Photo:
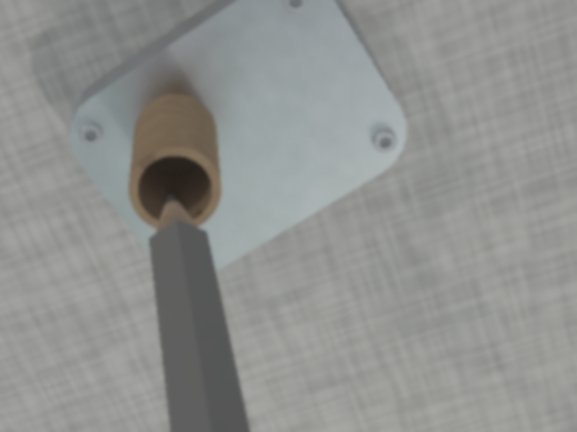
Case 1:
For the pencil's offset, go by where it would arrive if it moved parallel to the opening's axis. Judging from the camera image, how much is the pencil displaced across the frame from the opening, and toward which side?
0.6 mm toward the left

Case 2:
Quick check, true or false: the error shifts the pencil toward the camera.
False

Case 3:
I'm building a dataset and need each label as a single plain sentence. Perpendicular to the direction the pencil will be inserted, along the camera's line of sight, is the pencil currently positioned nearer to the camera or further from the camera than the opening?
It is positioned further from the camera.

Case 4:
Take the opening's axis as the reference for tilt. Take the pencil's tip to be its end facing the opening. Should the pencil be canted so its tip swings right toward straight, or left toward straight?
Right
